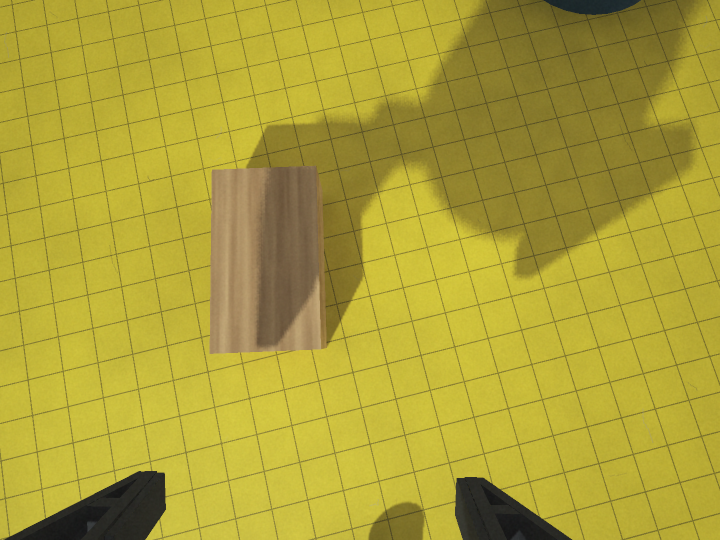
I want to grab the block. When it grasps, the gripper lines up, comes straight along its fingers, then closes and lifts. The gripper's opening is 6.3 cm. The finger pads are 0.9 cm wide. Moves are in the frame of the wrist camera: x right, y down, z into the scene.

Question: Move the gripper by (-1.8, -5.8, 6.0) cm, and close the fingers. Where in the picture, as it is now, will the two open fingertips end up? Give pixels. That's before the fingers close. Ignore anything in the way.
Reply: (188, 242) and (366, 245)

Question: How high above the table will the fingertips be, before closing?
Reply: 0.5 cm

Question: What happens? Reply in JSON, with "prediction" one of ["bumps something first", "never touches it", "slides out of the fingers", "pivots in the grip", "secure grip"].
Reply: {"prediction": "secure grip"}
